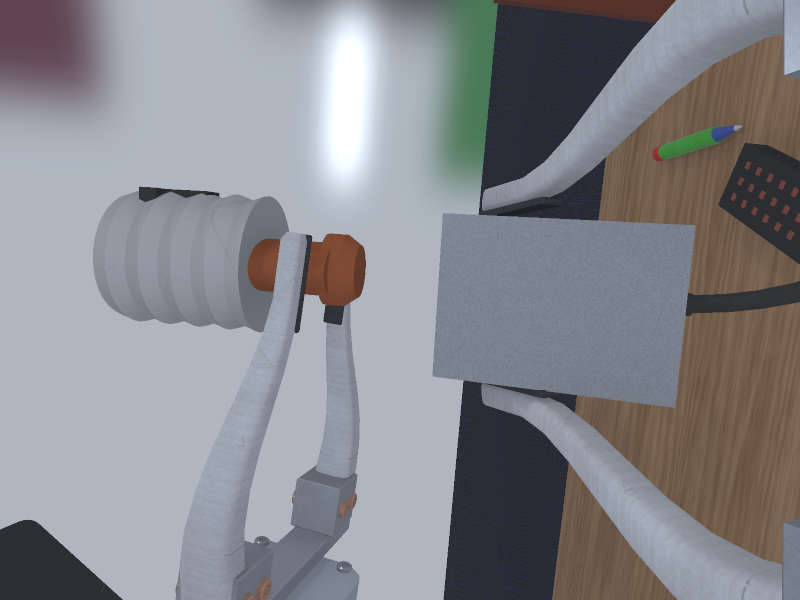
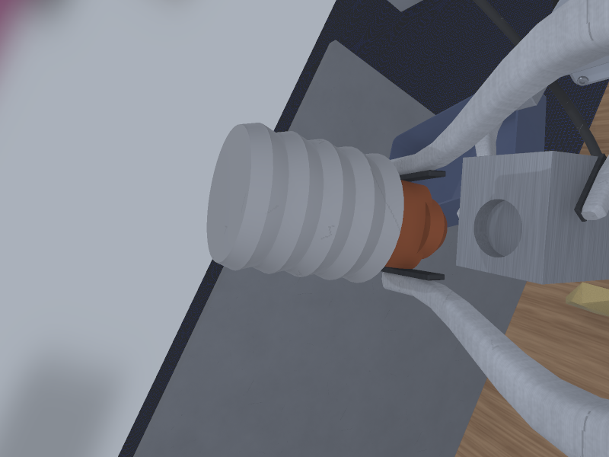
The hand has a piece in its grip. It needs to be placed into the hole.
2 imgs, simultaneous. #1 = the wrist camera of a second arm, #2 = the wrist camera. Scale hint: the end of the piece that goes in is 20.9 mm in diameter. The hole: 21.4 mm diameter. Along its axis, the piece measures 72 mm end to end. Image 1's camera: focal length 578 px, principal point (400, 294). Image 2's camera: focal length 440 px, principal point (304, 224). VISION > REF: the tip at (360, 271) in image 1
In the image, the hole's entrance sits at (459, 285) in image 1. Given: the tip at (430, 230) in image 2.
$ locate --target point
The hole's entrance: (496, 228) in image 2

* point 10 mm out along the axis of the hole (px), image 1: (424, 282)
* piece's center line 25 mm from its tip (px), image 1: (278, 265)
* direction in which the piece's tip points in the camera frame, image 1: [0.99, 0.08, -0.15]
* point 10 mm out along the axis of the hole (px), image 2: (476, 228)
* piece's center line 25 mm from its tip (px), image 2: (370, 219)
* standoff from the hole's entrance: 29.6 mm
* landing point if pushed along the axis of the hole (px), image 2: (492, 230)
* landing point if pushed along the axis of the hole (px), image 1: (460, 279)

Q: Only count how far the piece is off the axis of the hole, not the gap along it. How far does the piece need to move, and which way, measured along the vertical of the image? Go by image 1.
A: 1.7 mm toward the bottom

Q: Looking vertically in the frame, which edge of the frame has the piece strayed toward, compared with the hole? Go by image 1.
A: The top edge

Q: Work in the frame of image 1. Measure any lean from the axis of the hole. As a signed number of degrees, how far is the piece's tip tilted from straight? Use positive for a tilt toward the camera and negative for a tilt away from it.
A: -7.6°

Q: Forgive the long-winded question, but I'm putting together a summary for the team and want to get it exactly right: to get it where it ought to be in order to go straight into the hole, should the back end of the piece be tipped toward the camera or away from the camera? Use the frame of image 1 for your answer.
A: Away

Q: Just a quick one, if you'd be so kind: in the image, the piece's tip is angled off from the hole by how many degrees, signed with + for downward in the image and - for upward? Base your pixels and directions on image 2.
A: +7.6°

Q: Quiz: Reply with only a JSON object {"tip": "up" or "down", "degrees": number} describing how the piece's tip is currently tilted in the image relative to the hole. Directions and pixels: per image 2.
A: {"tip": "down", "degrees": 7.6}

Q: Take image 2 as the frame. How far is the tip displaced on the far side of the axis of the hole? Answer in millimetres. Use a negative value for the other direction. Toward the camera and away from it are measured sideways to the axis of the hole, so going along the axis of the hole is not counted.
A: +1.7

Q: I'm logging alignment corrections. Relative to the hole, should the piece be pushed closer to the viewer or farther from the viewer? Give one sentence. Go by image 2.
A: It should be pushed closer to the viewer.
